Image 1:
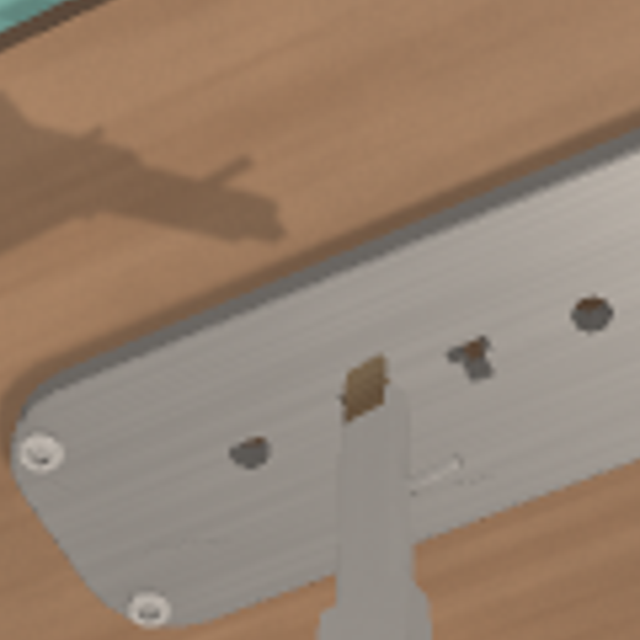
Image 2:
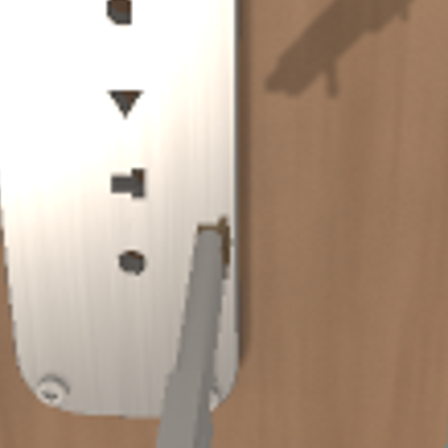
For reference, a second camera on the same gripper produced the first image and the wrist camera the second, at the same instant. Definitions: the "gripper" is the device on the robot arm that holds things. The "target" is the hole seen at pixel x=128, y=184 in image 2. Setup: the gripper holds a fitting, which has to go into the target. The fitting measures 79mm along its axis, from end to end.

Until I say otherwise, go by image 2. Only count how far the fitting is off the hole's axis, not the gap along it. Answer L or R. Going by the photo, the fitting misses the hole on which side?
R
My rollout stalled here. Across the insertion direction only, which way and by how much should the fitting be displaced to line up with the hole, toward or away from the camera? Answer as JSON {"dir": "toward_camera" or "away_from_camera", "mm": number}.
{"dir": "away_from_camera", "mm": 7.6}
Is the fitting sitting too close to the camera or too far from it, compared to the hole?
Too close
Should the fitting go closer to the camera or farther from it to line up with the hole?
Farther
